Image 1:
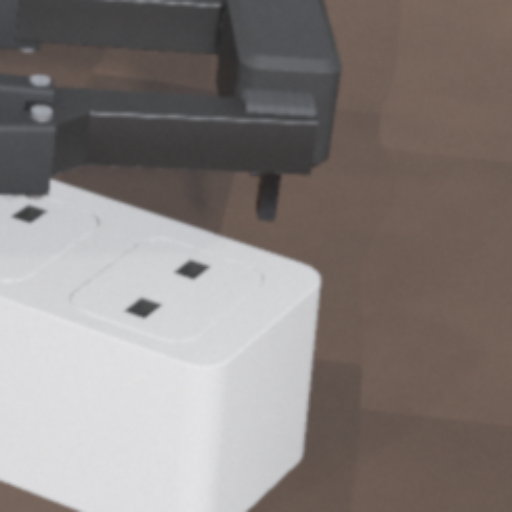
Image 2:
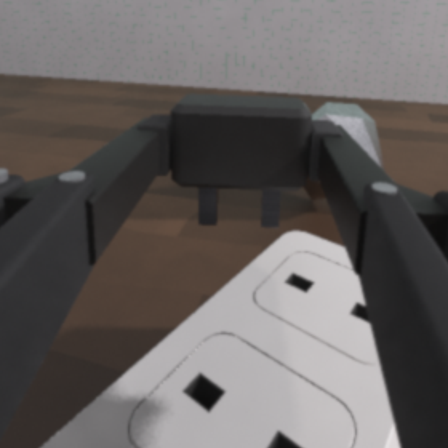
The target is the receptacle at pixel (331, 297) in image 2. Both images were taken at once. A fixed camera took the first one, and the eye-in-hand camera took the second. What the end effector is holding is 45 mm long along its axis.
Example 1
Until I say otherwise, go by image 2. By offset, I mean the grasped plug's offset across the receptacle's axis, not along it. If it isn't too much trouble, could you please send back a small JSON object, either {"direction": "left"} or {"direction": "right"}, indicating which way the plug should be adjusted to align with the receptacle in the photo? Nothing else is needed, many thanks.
{"direction": "right"}
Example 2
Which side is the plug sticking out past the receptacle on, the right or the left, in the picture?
left
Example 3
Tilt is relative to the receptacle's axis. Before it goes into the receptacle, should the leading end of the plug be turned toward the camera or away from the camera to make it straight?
away
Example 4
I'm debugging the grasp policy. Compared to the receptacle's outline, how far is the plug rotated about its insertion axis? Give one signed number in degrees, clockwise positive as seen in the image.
-34°
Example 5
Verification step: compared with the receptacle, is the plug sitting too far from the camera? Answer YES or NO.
YES
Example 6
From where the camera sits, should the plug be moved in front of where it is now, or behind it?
in front
